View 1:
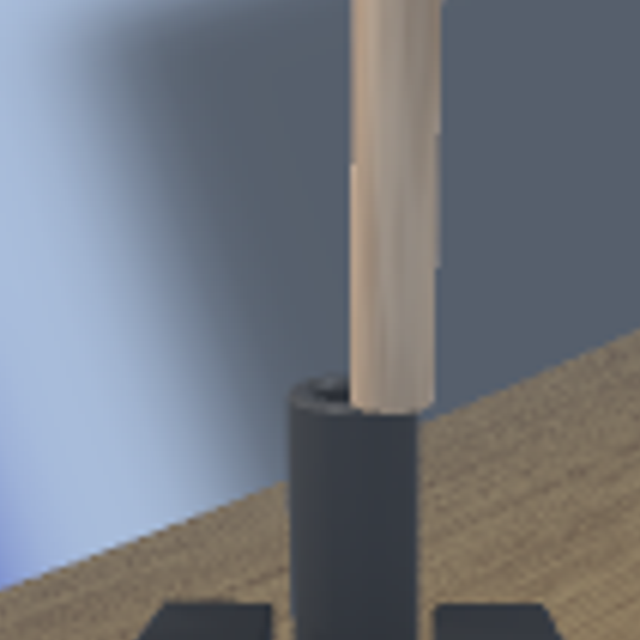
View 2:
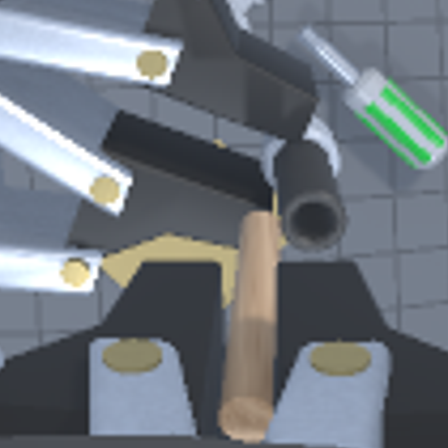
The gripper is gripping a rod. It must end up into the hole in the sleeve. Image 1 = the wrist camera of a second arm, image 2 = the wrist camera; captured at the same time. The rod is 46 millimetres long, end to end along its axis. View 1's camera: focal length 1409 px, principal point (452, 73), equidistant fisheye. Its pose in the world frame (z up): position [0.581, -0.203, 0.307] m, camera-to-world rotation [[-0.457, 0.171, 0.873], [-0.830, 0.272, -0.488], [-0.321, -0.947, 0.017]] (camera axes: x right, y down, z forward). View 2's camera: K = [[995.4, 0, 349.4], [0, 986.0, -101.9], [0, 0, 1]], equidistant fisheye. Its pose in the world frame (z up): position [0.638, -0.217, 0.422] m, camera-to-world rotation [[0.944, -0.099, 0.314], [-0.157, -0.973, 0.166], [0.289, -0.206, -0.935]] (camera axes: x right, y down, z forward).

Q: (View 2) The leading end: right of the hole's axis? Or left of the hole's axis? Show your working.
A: Leading end at (260, 228), hole at (313, 223)
Gap along the axis ≈ 1.1 mm
Pushed straight in, it lands at (260, 225)
Its miss has a component of 53.0 px left
Scale that way ≈ 7.41 px/mm
Offset = 53.0 / 7.41 = 7.2 mm
So: Left
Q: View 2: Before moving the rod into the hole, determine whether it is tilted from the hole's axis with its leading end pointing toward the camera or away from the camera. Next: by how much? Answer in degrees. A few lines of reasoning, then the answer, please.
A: If it were straight, the rod would be seen about 23° from end-on
It's seen about 23° from end-on
Its back end leans 23 - 23 = 0°
So: 0 deg
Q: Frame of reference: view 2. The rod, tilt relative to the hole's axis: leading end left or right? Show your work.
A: Leading end at (260, 228)
30 mm back along its center line: (253, 336)
If it were straight, that would be at (269, 336)
The difference has a component of 16.0 px left
At about 9.44 px/mm, that's 16.0 / 9.44 = 1.7 mm
Its back end leans asin(1.7 / 30) = 3° that way, so its leading end points right
So: Right
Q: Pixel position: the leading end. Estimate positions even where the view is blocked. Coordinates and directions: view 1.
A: (391, 399)
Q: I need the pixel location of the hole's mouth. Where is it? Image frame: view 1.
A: (352, 389)
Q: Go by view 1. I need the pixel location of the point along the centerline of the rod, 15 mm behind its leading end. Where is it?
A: (395, 165)
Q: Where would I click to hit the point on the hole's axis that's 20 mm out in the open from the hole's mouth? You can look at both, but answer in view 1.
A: (351, 94)
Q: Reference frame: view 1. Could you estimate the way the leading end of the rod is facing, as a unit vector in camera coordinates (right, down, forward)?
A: [-0.02, 1.00, 0.10]
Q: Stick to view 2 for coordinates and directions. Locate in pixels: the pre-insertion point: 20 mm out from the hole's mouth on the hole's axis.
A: (327, 288)
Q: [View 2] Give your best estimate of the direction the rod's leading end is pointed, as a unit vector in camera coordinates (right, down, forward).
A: [-0.06, -0.07, 1.00]
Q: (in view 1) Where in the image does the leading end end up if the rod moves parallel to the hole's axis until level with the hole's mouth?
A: (391, 417)
